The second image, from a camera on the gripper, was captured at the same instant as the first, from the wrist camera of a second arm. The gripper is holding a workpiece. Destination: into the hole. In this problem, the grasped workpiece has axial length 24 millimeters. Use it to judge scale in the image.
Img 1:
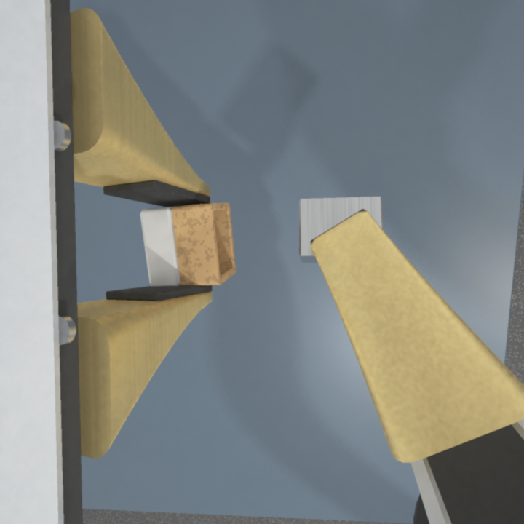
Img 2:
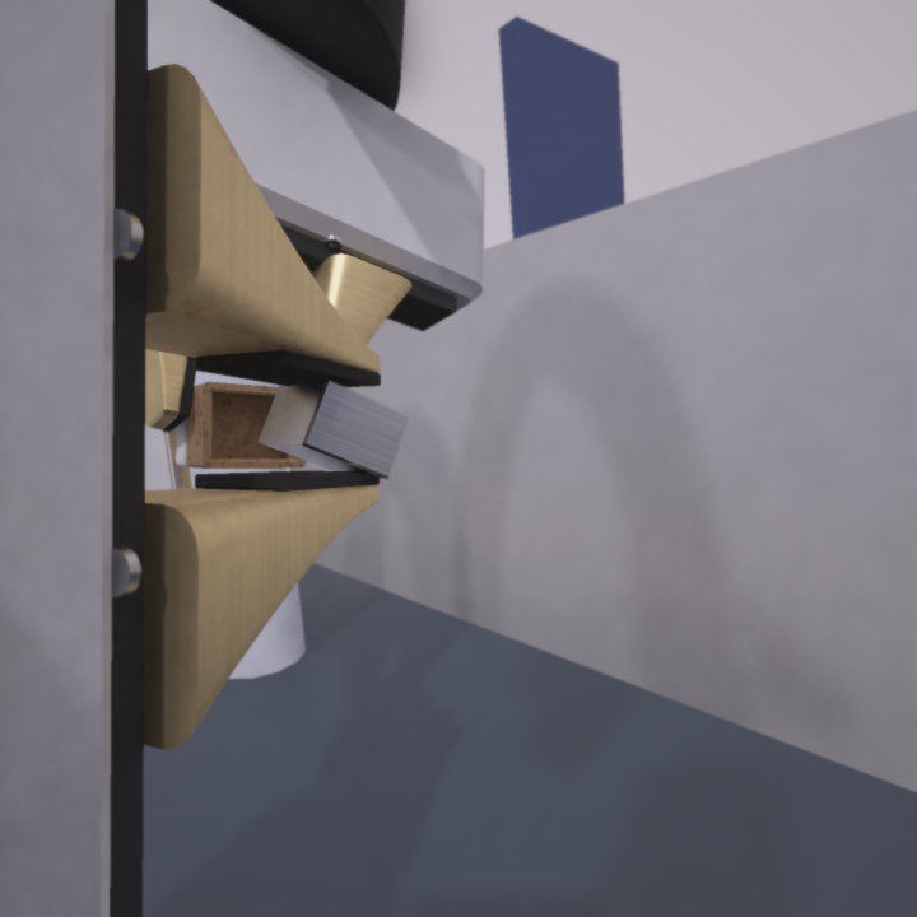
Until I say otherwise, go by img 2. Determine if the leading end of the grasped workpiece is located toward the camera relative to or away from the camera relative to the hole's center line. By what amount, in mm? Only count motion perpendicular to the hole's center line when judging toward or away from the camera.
away, 1.2 mm
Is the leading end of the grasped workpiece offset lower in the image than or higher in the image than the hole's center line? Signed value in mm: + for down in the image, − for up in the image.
1.4
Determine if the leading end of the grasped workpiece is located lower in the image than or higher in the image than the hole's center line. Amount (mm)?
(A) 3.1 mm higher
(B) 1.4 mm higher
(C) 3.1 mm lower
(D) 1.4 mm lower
D
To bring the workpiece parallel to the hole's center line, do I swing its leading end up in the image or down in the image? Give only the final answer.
down
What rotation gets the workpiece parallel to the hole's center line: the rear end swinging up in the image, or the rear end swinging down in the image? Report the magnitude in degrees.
up, 1.7 degrees
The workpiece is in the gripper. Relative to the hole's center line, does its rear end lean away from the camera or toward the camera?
toward
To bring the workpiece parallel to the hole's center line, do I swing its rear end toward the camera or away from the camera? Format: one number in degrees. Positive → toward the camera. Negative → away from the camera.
-3.2
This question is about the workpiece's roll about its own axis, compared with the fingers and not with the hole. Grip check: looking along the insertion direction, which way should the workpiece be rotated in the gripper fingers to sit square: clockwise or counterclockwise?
Counterclockwise
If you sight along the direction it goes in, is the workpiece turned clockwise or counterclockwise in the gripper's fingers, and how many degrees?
Clockwise, 19.6 degrees
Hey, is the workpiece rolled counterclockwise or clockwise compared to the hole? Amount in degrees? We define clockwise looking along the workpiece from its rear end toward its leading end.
clockwise, 19.5 degrees
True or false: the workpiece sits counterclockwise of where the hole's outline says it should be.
False.
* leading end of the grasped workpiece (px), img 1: (300, 232)
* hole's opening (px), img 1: (224, 241)
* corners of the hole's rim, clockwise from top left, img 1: (213, 210), (228, 208), (233, 267), (220, 277)
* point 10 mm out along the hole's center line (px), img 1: (254, 239)
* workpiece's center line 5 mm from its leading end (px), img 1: (316, 231)
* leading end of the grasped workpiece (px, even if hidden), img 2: (307, 429)
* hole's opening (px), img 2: (257, 427)
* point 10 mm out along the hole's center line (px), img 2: (273, 425)
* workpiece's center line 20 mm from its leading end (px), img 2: (349, 429)
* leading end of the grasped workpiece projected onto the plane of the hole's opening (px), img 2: (262, 432)
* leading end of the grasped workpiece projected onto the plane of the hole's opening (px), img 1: (225, 236)
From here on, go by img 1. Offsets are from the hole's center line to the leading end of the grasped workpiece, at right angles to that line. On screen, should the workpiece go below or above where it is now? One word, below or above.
below
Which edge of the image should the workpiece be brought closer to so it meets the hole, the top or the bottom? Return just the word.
bottom
